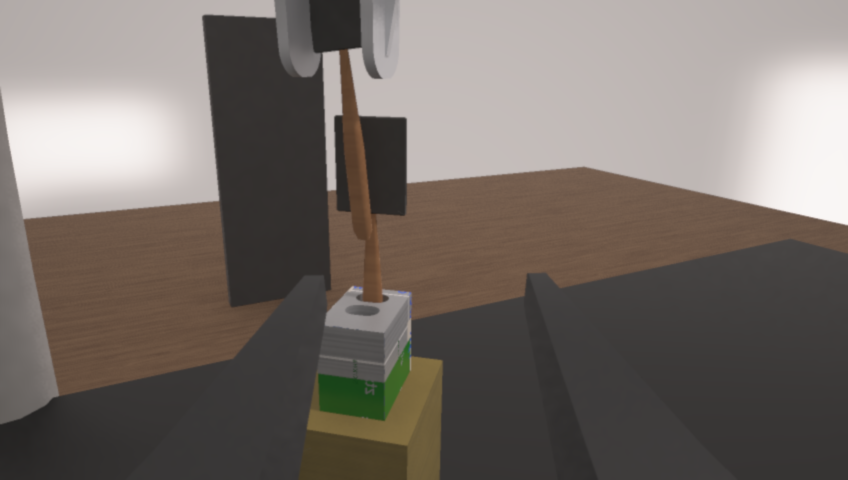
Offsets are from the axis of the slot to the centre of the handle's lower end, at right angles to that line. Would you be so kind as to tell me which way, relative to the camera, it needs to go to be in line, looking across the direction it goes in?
Toward the camera
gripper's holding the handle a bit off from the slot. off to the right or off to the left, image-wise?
to the right
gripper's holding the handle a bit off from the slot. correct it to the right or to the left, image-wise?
to the left
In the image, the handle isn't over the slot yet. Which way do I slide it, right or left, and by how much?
Left, 1.0 mm
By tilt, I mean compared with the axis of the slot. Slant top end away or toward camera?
toward
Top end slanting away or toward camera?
away
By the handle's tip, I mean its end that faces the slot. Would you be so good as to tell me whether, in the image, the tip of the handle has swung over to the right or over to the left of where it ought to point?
It has swung 5° over to the right.
